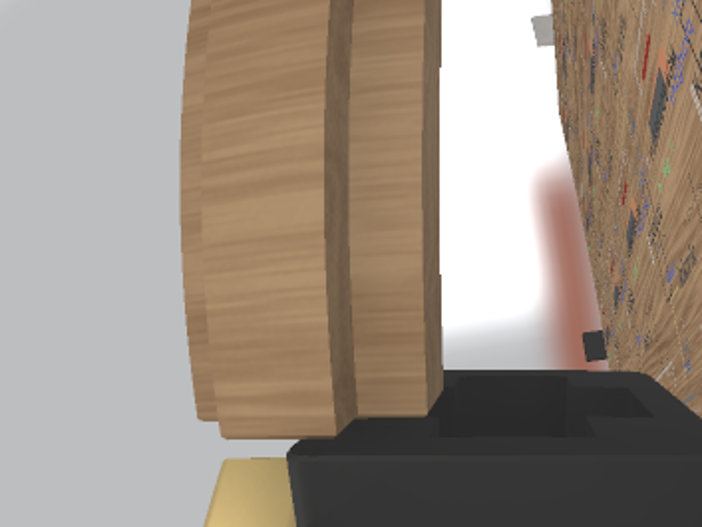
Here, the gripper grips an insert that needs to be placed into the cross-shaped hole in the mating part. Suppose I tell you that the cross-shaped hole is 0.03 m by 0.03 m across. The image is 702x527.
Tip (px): (322, 406)
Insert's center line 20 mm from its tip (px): (312, 232)
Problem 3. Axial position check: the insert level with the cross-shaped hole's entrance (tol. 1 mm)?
Yes
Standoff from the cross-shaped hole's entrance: 0.2 mm
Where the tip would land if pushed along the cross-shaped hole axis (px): (322, 407)
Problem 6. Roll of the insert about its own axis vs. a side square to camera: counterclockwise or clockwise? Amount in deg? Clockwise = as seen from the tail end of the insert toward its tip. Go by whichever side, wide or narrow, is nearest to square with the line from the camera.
21° clockwise
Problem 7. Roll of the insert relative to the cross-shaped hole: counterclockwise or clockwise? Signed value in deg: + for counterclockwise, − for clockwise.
-1
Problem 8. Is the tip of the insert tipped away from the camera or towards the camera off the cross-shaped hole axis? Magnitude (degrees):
0°
